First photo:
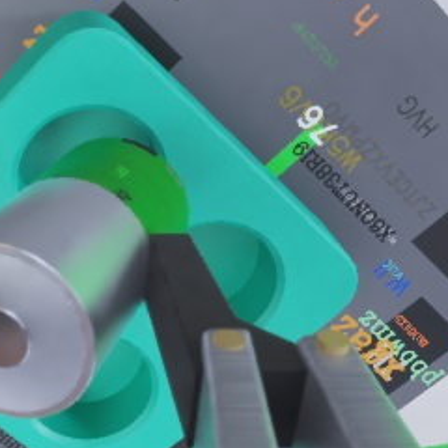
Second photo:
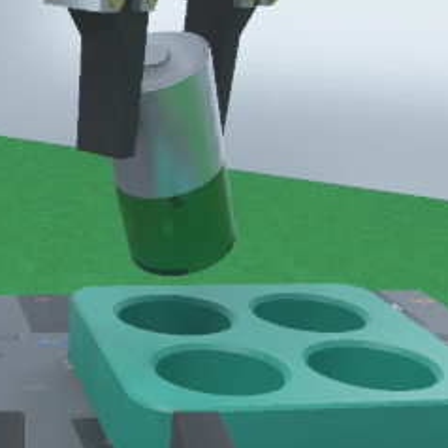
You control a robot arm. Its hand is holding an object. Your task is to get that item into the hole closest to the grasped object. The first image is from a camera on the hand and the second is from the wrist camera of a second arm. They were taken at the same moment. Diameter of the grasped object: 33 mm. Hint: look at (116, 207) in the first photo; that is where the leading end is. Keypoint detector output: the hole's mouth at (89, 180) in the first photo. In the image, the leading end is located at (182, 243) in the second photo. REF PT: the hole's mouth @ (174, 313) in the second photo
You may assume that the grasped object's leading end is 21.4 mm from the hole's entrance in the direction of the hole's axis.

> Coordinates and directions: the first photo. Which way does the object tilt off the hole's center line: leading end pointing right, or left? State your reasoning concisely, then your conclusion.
Leading end at (116, 207)
50 mm back along its center line: (27, 305)
If it were straight, that would be at (151, 323)
The difference has a component of 115.5 px left
At about 5.74 px/mm, that's 115.5 / 5.74 = 20.1 mm
Its tail end leans asin(20.1 / 50) = 24° that way, so its leading end points right
So: Right

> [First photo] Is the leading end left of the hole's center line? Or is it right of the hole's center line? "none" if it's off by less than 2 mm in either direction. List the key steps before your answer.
Leading end at (116, 207), hole at (89, 180)
Gap along the axis ≈ 21.4 mm
Pushed straight in, it lands at (105, 172)
Its miss has a component of 17.9 px right
Scale that way ≈ 4.08 px/mm
Offset = 17.9 / 4.08 = 4.4 mm
So: Right

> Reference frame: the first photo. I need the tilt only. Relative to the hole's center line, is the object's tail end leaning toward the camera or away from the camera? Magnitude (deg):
Toward, 9°

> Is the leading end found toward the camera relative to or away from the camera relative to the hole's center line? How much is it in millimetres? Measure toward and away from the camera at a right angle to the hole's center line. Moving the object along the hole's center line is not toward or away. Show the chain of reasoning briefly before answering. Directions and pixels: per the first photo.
The first photo: leading end at (116, 207), hole at (89, 180)
The second photo: leading end at (182, 243), hole at (174, 313)
Let g be the gap along the axis, d the offset away from the first photo's camera, and s the offset to the right in the first photo
s ≈ 4.4 mm
In the first photo it looks 7.4 mm out along the axis: 0.38 g + 0.92 d - 0.02 s = 7.4
In the second photo it looks 21.8 mm out along the axis: 0.95 g - 0.07 d + 0.31 s = 21.8
Solving: g = 21.5 mm, d = -0.7 mm
So: Toward, 0.7 mm
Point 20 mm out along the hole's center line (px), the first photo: (97, 213)
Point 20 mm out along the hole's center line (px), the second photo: (180, 251)
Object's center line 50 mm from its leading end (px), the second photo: (155, 96)
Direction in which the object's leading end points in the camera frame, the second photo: [0.23, 0.69, 0.68]
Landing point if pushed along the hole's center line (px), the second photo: (175, 309)
